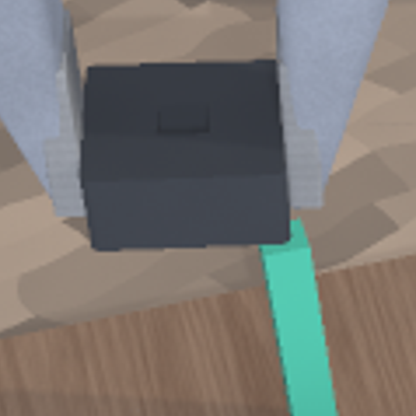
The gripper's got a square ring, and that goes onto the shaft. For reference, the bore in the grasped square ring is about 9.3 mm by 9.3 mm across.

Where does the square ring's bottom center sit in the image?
(192, 188)
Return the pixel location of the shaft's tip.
(282, 237)
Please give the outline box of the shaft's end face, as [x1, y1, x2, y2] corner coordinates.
[255, 218, 309, 256]
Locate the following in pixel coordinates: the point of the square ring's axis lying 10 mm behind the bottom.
(186, 143)
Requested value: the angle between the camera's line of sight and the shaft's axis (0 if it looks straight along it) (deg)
52
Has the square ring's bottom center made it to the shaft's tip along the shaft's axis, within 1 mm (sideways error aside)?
No
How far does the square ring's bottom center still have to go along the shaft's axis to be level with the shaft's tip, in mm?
16.3 mm
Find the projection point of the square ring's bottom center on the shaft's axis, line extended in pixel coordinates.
(270, 167)
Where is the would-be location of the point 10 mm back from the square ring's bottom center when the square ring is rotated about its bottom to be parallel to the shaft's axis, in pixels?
(182, 143)
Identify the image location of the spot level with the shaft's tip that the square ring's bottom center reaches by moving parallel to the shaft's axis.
(206, 259)
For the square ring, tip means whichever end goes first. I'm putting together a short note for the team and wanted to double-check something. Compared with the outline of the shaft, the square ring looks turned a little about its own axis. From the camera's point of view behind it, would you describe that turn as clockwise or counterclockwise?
Clockwise
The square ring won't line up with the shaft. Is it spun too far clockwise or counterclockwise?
It's spun 10° too far clockwise.
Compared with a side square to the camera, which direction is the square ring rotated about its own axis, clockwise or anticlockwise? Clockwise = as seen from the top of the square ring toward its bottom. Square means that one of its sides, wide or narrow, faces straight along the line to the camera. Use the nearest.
Clockwise
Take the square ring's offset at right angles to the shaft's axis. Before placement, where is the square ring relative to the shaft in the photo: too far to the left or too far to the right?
It's too far to the left.
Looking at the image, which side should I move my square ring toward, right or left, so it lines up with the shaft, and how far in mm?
Right, 14.7 mm
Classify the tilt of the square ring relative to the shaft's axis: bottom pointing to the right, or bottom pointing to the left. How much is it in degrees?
4° left
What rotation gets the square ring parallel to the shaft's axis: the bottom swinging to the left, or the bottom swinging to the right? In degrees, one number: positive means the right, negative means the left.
4
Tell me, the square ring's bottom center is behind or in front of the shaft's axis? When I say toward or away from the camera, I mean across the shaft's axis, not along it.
In front
